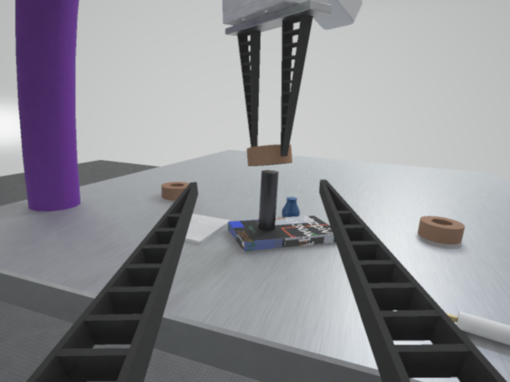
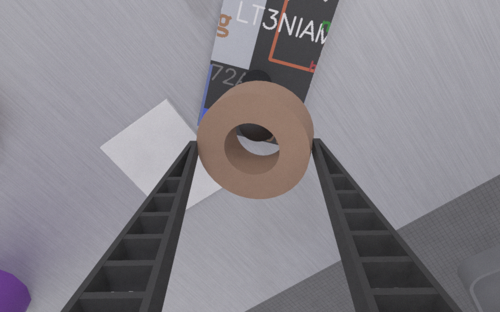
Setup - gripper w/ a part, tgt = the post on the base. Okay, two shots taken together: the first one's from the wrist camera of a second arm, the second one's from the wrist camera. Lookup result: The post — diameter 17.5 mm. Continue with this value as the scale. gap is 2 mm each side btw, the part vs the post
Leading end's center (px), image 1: (270, 164)
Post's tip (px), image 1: (270, 171)
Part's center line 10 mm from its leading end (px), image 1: (269, 154)
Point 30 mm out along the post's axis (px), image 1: (271, 141)
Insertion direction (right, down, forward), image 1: [-0.05, 0.97, 0.25]
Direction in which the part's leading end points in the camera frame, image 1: [0.08, 0.99, 0.06]
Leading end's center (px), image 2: (260, 132)
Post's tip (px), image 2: (258, 123)
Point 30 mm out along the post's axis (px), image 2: (259, 154)
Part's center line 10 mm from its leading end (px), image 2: (255, 141)
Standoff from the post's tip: 7.3 mm
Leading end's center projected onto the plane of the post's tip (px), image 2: (260, 125)
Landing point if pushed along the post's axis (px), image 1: (269, 171)
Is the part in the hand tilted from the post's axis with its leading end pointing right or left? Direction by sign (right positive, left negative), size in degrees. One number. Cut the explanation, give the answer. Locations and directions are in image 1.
8
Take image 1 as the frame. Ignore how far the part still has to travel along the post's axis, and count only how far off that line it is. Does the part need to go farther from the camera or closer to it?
Farther from the camera, by 1.4 mm.
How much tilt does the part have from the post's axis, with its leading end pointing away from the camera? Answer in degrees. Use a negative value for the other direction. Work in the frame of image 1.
-11
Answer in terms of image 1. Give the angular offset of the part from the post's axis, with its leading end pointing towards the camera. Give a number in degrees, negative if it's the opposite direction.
11
